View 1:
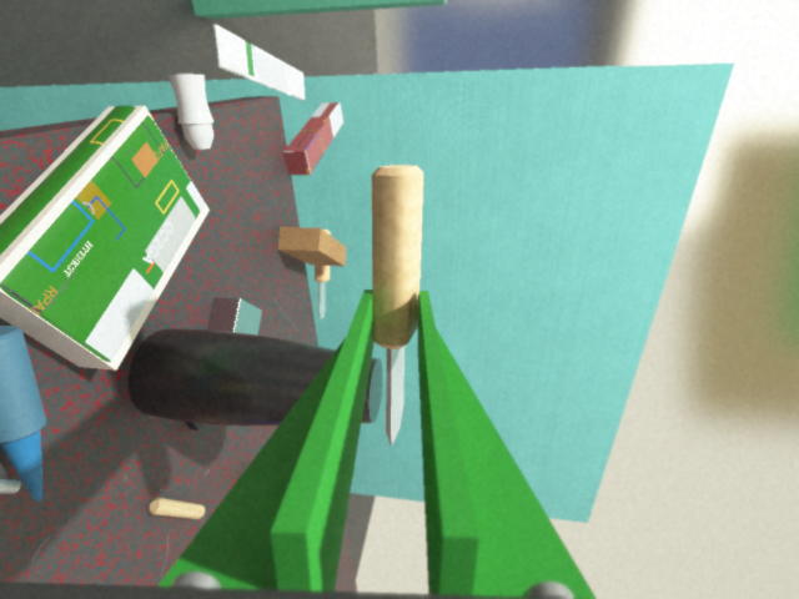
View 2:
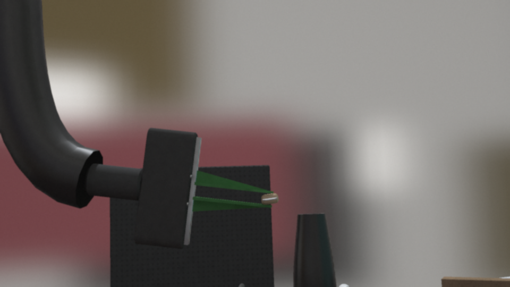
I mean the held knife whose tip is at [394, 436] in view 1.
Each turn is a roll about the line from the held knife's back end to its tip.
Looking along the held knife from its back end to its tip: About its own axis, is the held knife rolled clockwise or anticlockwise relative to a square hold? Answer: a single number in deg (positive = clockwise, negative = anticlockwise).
14

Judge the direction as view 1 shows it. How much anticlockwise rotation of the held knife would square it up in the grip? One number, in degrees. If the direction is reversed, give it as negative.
14

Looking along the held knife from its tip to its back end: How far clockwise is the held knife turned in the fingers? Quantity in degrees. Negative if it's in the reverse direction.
-14

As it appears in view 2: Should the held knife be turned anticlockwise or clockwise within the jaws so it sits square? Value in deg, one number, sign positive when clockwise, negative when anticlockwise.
14

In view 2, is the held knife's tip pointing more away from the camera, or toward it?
toward

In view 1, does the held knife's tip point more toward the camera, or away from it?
away
